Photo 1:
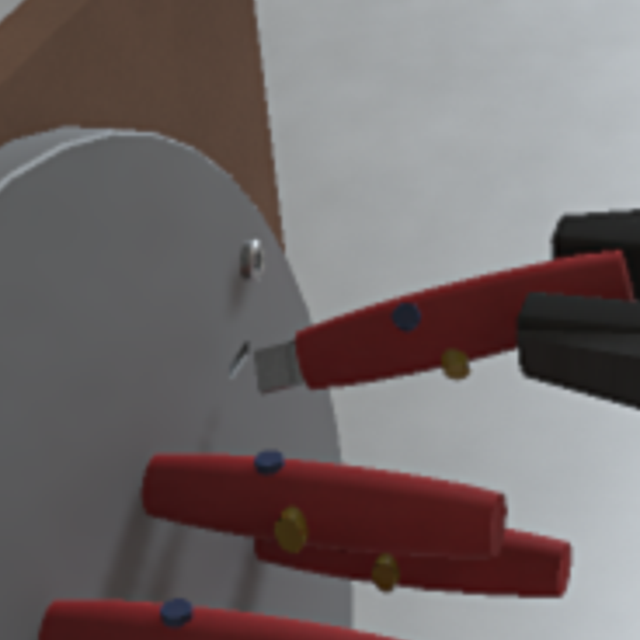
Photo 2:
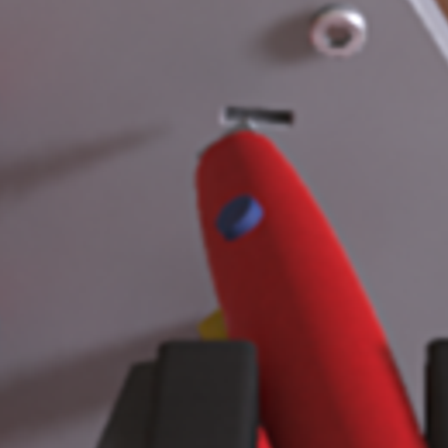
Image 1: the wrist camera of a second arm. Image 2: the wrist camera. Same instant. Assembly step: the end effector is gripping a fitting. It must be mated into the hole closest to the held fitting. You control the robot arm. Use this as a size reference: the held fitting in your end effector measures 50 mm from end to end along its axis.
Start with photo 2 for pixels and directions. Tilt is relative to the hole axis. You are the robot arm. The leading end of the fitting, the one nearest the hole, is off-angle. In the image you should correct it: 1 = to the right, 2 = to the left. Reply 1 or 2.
1
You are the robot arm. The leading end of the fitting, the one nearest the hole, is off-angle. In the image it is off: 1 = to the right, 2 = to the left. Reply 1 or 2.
2
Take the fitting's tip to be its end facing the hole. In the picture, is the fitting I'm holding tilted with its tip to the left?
Yes
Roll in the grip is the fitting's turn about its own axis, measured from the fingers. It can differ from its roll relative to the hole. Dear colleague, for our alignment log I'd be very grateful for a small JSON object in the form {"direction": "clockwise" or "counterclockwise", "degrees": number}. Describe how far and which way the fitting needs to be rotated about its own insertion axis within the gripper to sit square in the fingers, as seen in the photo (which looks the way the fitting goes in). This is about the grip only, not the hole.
{"direction": "clockwise", "degrees": 33}
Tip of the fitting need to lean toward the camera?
Yes
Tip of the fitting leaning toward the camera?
No
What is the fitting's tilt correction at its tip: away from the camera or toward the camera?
The tip needs 14° toward the camera.
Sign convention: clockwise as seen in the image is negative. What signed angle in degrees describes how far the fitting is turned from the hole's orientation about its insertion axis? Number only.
37
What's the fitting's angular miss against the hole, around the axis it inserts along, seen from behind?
37 degrees counterclockwise
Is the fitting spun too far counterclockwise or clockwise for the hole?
Counterclockwise
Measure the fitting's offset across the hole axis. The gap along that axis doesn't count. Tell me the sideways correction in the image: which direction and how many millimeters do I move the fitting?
Right, 3.0 mm
